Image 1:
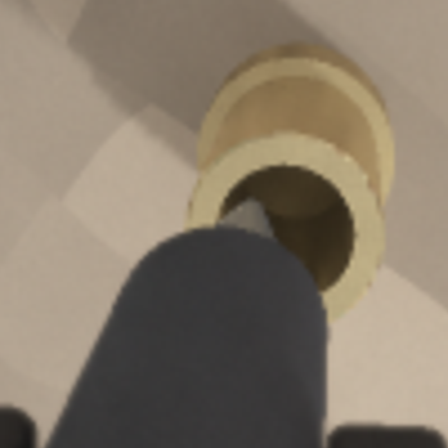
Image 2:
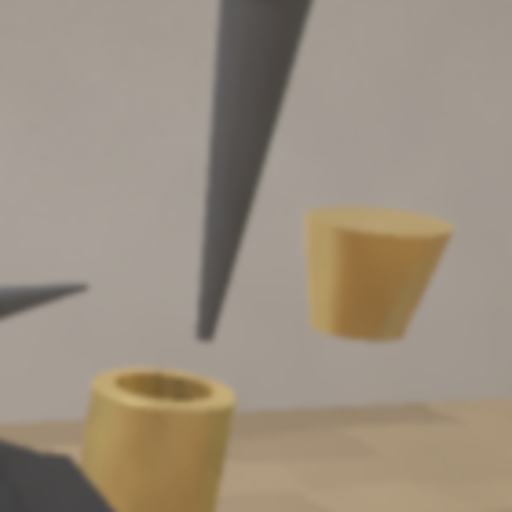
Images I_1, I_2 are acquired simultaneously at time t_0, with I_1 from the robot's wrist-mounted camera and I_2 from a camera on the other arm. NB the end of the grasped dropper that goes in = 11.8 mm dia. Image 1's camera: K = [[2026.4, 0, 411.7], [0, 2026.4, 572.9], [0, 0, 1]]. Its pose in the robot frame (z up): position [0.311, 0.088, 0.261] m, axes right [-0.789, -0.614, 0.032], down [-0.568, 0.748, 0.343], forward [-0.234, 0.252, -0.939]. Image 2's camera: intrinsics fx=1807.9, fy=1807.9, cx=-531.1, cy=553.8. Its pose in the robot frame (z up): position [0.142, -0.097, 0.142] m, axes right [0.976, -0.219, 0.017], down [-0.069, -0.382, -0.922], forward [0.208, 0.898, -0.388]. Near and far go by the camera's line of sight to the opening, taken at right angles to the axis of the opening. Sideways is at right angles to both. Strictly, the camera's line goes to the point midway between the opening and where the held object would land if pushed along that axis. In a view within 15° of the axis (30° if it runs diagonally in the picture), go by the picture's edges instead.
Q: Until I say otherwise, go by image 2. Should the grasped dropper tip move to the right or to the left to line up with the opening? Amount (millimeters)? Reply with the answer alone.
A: left, 4 mm
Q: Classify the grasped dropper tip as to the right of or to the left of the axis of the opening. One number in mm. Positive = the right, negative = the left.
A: 4
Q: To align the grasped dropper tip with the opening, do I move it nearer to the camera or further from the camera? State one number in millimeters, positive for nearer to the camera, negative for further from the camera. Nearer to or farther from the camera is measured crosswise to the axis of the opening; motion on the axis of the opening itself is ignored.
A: 2
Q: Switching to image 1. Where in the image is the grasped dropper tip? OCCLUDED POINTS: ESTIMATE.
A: [250, 212]
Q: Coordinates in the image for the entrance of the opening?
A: [285, 235]
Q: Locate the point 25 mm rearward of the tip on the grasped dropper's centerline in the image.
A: [237, 266]
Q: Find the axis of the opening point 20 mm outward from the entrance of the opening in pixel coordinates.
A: [279, 277]
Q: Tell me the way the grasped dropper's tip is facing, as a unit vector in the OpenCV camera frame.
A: [-0.03, -0.34, 0.94]
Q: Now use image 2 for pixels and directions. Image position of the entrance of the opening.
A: [164, 387]
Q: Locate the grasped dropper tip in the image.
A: [204, 339]
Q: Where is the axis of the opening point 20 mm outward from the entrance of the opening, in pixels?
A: [188, 248]
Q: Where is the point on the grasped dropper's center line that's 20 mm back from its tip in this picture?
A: [229, 197]
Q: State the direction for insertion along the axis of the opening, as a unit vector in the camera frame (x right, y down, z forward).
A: [-0.02, 0.92, 0.39]
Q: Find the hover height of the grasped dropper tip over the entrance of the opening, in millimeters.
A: 7 mm
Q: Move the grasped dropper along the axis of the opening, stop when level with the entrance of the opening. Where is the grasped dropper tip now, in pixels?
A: [195, 387]
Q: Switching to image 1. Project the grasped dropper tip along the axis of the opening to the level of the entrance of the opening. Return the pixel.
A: [253, 199]
